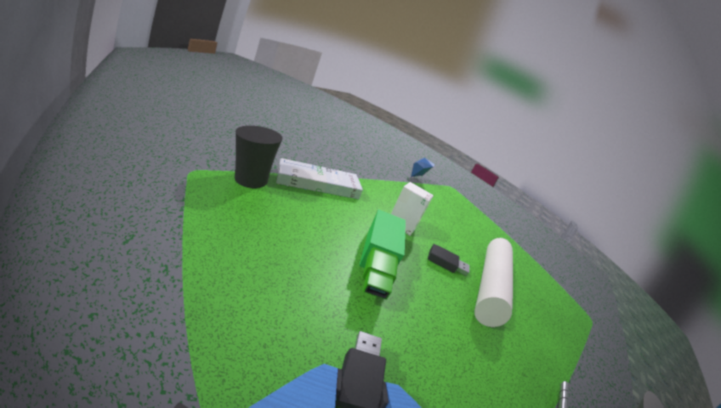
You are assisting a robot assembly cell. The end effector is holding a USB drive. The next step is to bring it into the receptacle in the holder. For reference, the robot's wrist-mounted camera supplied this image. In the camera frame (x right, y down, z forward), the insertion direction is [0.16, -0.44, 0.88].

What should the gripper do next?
It's lined up and straight, so push it straight in.
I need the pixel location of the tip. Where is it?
x=369, y=336
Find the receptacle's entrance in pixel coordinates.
x=377, y=292
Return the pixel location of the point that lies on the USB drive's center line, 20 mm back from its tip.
x=363, y=370
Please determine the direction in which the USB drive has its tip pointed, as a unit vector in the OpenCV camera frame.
[0.16, -0.44, 0.88]
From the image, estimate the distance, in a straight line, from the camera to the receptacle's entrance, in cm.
16.0 cm
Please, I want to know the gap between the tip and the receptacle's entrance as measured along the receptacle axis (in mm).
33 mm
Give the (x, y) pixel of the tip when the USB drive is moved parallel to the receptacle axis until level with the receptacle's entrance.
x=377, y=292
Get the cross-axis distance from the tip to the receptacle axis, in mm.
0 mm
